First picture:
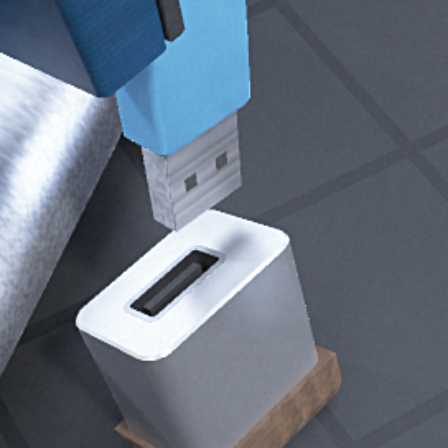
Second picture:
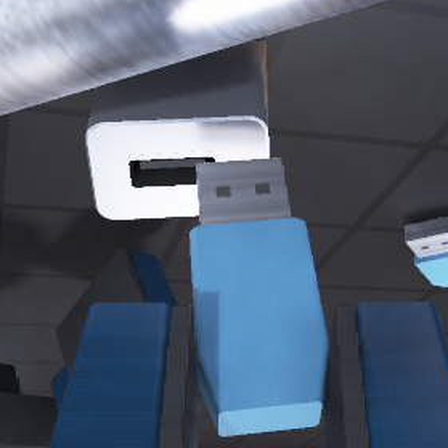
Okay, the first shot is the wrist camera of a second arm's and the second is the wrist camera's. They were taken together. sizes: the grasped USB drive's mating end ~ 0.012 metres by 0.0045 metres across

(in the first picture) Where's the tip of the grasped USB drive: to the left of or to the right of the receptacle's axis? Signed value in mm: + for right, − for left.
6.3
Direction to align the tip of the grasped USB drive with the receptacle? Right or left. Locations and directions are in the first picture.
left
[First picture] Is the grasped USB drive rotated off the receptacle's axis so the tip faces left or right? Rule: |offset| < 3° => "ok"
left
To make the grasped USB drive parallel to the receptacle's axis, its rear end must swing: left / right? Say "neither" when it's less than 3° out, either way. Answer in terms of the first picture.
left
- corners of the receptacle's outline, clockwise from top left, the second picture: (128, 160), (214, 156), (216, 183), (131, 187)
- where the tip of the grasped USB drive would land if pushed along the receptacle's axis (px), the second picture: (238, 150)
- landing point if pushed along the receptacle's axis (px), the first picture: (208, 232)
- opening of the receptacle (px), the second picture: (172, 172)
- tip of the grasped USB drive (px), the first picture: (198, 202)
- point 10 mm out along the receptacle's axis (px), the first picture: (149, 217)
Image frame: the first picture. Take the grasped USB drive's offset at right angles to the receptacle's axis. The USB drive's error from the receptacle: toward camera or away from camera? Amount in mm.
Away from camera, 8.1 mm.
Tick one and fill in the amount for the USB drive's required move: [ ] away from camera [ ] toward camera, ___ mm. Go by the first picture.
Toward camera, 8.1 mm
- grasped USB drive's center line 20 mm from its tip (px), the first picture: (180, 53)
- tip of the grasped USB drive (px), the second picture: (238, 169)
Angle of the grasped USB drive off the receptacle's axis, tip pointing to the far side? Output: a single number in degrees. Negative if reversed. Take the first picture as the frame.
7
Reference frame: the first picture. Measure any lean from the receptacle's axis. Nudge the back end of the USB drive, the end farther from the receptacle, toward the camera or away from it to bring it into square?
Away from it
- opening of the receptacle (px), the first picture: (174, 282)
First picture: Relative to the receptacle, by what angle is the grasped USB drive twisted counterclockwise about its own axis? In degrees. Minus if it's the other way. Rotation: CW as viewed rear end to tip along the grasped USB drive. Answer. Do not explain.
-2
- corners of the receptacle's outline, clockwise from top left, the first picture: (128, 306), (194, 249), (221, 258), (153, 318)
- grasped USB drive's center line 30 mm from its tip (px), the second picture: (263, 366)
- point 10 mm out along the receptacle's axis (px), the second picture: (169, 216)
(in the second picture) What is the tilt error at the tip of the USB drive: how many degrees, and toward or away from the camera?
11° toward the camera
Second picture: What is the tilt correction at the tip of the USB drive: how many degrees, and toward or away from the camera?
11° away from the camera
